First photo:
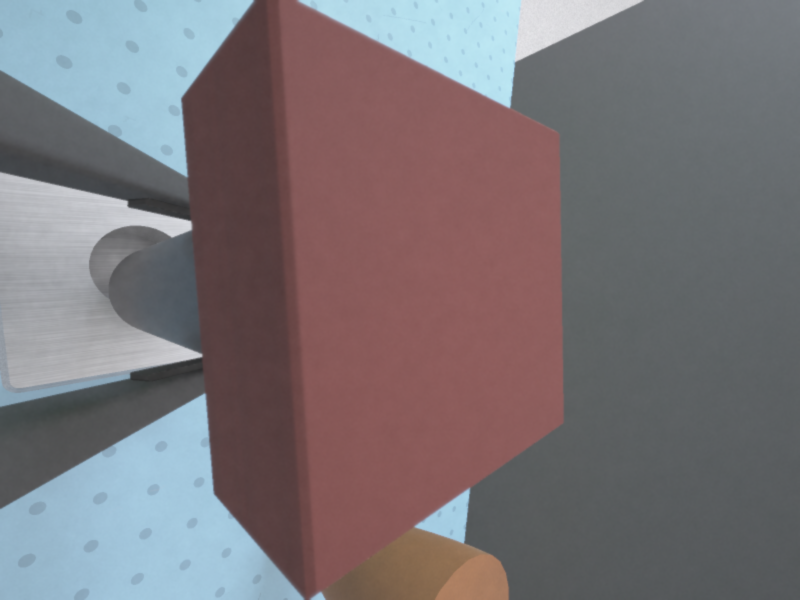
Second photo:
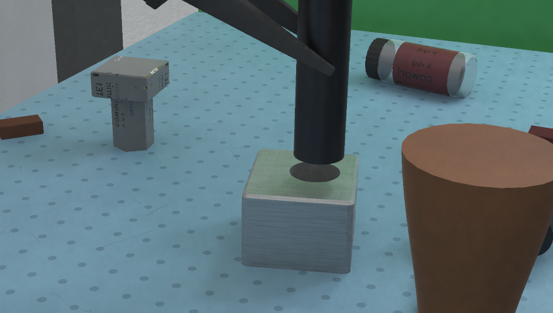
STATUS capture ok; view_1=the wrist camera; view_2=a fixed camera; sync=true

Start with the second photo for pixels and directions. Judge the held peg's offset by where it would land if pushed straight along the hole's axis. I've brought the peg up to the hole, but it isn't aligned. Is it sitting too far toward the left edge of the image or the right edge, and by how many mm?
The right edge, 1.9 mm
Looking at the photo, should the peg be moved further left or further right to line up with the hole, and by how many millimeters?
Further left, 1.9 mm
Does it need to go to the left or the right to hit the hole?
left
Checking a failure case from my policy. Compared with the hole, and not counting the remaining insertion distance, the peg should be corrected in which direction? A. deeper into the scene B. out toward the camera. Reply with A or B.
A
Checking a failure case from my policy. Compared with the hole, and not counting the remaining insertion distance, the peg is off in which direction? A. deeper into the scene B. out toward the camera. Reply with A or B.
B
